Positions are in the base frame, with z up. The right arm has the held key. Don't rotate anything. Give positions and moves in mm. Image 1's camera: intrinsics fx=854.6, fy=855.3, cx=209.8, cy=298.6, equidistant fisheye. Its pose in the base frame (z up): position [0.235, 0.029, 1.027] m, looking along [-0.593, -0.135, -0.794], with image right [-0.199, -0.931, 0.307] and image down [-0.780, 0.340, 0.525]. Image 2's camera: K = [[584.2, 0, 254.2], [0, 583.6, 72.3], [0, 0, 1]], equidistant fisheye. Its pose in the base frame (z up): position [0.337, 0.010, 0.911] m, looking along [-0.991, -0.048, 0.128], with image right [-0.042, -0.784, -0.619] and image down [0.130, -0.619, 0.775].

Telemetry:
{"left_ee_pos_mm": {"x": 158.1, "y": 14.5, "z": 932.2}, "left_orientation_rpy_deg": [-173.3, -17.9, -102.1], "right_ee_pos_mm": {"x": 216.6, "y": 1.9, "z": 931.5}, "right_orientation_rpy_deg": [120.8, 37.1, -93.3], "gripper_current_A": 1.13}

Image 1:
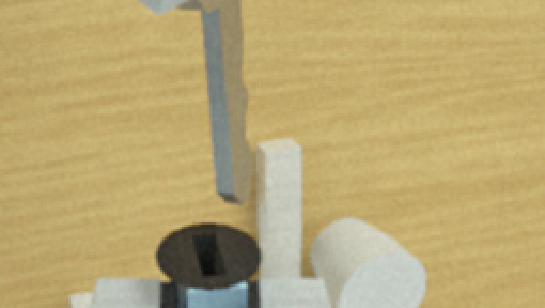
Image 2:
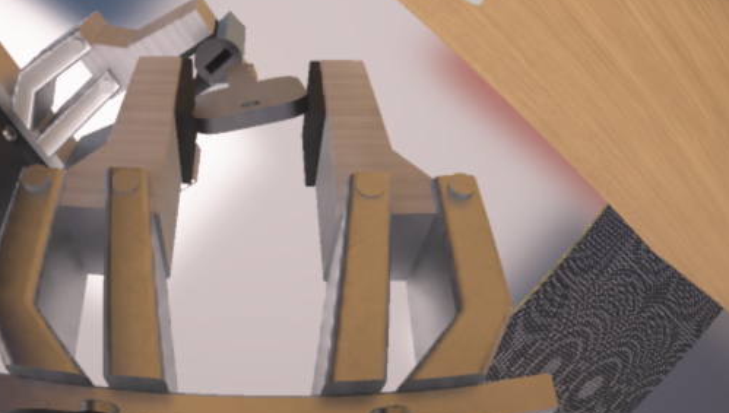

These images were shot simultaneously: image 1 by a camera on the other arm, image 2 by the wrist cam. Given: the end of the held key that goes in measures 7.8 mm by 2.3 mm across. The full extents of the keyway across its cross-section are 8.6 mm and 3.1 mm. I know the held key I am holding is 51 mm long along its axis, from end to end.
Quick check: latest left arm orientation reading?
[-173.3, -17.9, -102.1]
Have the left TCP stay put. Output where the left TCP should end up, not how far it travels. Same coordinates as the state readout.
{"x": 158.1, "y": 14.5, "z": 932.2}
